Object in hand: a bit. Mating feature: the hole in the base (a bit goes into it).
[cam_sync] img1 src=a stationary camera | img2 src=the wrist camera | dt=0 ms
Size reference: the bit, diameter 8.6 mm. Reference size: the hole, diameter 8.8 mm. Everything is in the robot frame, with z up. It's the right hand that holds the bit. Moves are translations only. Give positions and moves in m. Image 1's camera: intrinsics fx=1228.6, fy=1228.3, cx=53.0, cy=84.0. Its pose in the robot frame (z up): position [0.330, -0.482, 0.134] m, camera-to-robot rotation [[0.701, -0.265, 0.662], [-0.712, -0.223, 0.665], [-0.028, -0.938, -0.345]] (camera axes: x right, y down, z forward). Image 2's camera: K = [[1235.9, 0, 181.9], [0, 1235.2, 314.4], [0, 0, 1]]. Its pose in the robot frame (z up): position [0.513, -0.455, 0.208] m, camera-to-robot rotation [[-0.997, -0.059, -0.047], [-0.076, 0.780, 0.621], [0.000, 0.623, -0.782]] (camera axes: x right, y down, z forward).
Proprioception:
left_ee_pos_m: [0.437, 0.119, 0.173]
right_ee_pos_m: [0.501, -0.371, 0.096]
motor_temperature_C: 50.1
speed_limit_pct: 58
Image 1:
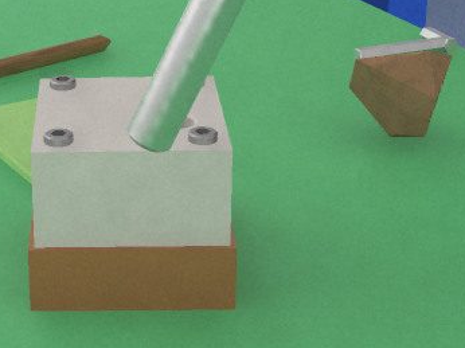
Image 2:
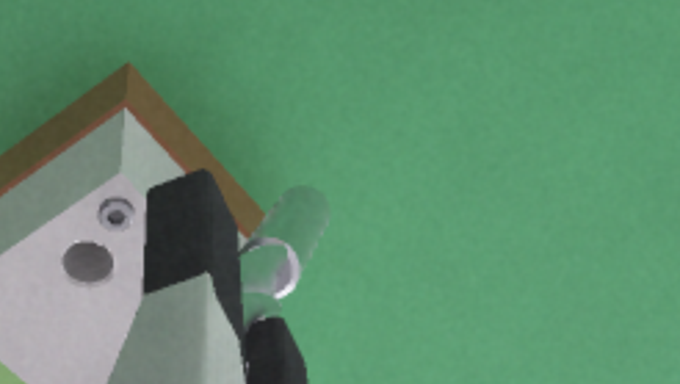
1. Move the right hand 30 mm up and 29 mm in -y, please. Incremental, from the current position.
[0.000, -0.029, 0.030]

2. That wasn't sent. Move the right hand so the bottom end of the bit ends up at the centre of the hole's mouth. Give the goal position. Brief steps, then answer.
Now at [0.501, -0.371, 0.096]
Move by [0.034, 0.021, -0.012]
x: 0.501 + 0.034 = 0.535
y: -0.371 + 0.021 = -0.350
z: 0.096 - 0.012 = 0.084
Final answer: [0.535, -0.350, 0.084]

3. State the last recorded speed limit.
58%
